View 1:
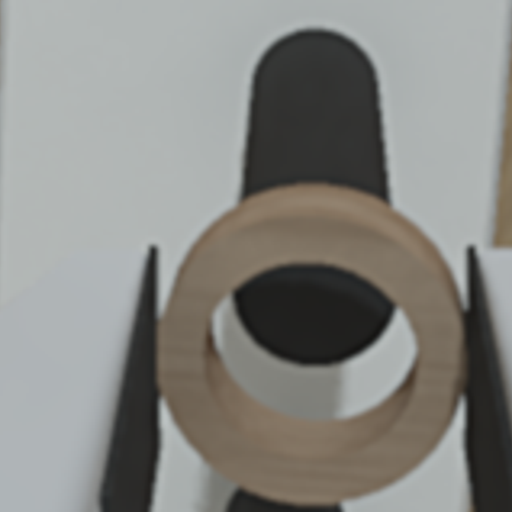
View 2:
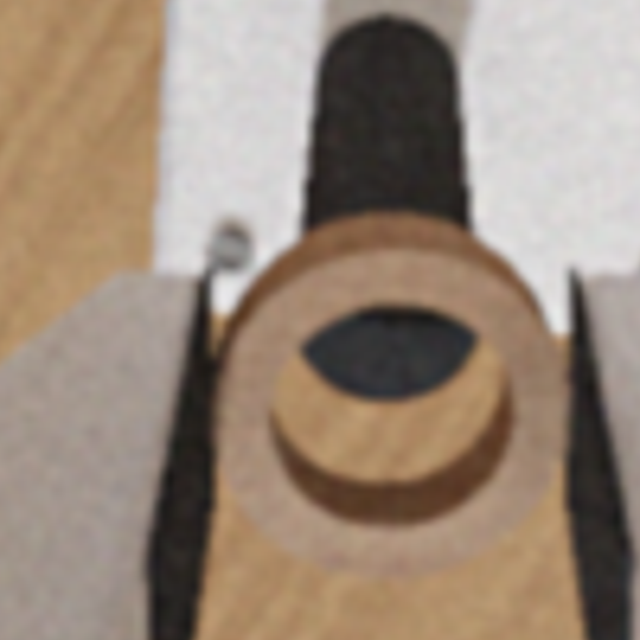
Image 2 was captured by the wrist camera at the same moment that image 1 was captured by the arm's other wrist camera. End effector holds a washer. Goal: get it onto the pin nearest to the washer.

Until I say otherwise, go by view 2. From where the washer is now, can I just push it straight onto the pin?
No. Tilt the washer's rear end 4° to the left, pivoting on its leading end. Then guide it straight on.

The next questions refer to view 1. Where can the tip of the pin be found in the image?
[315, 289]

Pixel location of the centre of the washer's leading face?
[316, 325]

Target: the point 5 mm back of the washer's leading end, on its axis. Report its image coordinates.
[310, 358]

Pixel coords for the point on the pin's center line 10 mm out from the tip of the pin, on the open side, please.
[316, 352]

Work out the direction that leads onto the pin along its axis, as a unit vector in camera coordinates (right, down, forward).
[0.00, -0.22, 0.98]

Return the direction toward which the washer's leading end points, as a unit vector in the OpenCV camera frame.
[0.07, -0.21, 0.97]

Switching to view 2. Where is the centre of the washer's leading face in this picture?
[385, 373]

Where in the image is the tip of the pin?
[386, 314]

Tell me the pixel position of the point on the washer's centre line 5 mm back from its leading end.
[392, 412]

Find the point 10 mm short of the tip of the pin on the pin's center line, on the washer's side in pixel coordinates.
[386, 386]

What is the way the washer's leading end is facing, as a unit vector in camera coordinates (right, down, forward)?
[-0.07, -0.23, 0.97]

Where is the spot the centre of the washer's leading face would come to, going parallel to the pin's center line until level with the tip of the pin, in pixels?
[386, 323]

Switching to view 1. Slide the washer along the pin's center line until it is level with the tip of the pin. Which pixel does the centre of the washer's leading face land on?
[315, 282]
